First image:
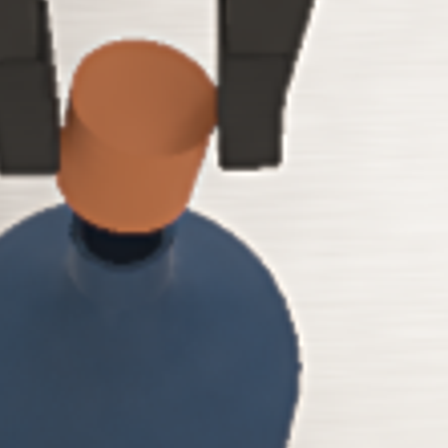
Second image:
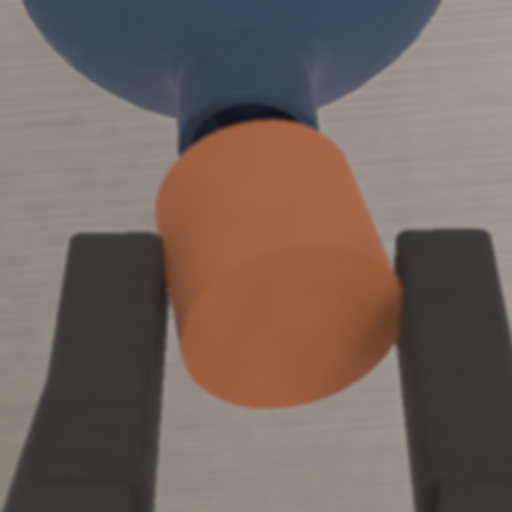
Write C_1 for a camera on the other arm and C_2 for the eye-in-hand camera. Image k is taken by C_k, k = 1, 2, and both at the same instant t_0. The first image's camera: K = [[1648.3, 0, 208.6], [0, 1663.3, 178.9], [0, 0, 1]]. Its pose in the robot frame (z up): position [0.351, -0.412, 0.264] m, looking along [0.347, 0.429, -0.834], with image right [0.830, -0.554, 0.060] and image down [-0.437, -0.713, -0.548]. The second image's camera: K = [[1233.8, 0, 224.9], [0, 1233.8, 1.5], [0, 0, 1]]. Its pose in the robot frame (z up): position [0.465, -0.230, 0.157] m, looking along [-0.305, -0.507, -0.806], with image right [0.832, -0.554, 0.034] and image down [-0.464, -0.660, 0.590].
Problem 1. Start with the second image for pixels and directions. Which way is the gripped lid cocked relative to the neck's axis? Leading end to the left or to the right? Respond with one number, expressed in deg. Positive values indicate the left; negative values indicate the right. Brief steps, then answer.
Leading end at [254, 200]
10 mm back along its center line: [276, 272]
If it were straight, that would be at [260, 278]
The difference has a component of 16.3 px to the right
At about 10.87 px/mm, that's 16.3 / 10.87 = 1.5 mm
Its rear end leans asin(1.5 / 10) = 9° that way, so its leading end points to the left
=> 9

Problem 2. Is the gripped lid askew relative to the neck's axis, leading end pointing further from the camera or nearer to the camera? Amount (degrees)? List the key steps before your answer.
If it were straight, the gripped lid would be seen about 45° from end-on
It's seen about 43° from end-on
Its rear end leans 45 - 43 = 2° nearer to the camera, so its leading end points further from the camera
=> Further, 2°

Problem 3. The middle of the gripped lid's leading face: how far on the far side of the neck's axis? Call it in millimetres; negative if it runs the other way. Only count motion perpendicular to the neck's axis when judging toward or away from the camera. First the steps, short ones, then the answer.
The second image: leading end at [254, 200], neck at [249, 147]
The first image: leading end at [124, 174], neck at [122, 226]
Let g be the gap along the axis, d the offset away from the second image's camera, and s the offset to the right in the second image
s ≈ 0.1 mm
In the second image it looks 5.1 mm out along the axis: 0.68 g + 0.73 d = 5.1
In the first image it looks 7.3 mm out along the axis: 0.52 g - 0.85 d + 0.06 s = 7.3
Solving: g = 10.1 mm, d = -2.4 mm
=> -2.4
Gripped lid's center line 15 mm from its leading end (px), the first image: [142, 107]
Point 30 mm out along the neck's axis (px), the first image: [126, 104]
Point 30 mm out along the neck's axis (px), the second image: [266, 385]
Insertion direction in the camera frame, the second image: [-0.03, -0.59, 0.81]
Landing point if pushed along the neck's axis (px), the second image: [249, 131]
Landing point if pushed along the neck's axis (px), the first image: [122, 212]

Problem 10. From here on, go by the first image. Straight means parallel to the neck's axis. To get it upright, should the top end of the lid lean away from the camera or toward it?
toward

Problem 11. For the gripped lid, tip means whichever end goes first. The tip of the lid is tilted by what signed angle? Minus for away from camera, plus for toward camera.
+4°
